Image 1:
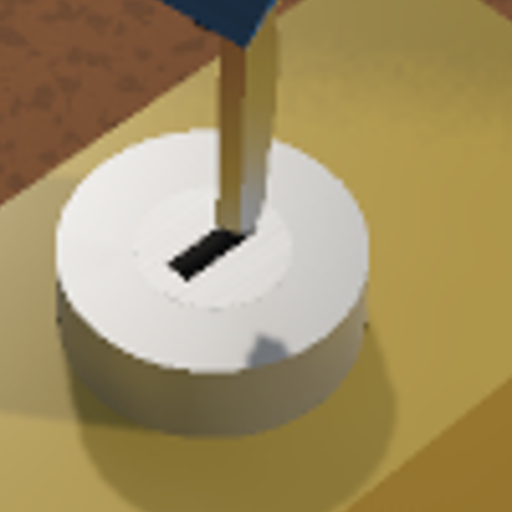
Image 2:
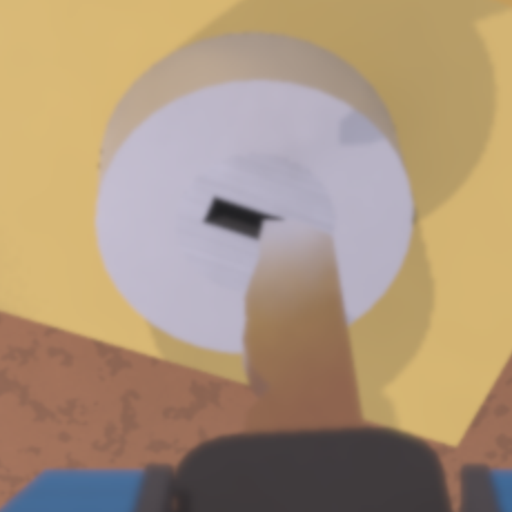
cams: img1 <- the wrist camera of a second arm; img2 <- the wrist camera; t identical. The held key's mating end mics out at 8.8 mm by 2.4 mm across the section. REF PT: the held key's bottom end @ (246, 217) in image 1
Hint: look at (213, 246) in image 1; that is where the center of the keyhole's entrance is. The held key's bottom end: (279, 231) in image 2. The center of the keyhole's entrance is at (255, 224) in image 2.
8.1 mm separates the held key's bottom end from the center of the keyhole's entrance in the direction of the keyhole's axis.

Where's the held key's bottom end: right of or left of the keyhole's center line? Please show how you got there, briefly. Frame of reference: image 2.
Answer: Tip at (279, 231), keyhole at (255, 224)
Gap along the axis ≈ 8.1 mm
Pushed straight in, it lands at (274, 186)
Its miss has a component of 22.7 px right
Scale that way ≈ 10.83 px/mm
Offset = 22.7 / 10.83 = 2.1 mm
Final answer: right
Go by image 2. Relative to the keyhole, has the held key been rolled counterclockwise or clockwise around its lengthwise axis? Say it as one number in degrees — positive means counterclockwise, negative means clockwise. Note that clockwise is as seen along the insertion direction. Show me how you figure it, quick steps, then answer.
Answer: Across its tip, its midline runs from (264, 232) to (294, 231)
Matched to the keyhole, that would run from (265, 227) to (293, 236)
So it's rolled about 24° counterclockwise
Final answer: 24
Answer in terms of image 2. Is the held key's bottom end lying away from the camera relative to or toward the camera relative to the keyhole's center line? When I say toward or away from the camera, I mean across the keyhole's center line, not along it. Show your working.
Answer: Image 2: tip at (279, 231), keyhole at (255, 224)
Image 1: tip at (246, 217), keyhole at (213, 246)
Let g be the gap along the axis, d the offset away from image 2's camera, and s the offset to the right in image 2
s ≈ 2.1 mm
In image 2 it looks 0.8 mm out along the axis: 0.51 g + 0.86 d - 0.01 s = 0.8
In image 1 it looks 3.0 mm across the axis (right is positive): -0.95 d - 0.31 s = 3.0
Solving: g = 8.1 mm, d = -3.8 mm
Final answer: toward
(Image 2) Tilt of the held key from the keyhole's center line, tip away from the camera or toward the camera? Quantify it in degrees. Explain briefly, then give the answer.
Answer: If it were straight, the held key would be seen about 31° from end-on
It's seen about 31° from end-on
Its tail end leans 31 - 31 = 0°
Final answer: 0°
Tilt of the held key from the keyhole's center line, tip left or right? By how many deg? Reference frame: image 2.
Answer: 0°
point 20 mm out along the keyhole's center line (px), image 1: (215, 102)
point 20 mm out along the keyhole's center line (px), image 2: (266, 347)
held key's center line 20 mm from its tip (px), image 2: (294, 364)
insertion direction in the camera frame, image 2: [-0.07, -0.55, 0.83]
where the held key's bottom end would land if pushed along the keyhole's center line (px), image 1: (244, 273)
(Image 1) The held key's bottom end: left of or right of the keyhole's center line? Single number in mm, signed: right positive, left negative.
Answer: 3.0
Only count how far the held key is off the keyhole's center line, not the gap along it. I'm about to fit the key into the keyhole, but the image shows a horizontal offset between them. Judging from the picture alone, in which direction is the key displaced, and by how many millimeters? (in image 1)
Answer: Right, 3.0 mm.
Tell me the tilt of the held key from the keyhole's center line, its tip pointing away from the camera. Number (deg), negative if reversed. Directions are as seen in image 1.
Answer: 0
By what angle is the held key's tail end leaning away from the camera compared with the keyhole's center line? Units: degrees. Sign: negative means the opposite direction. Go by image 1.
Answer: 0
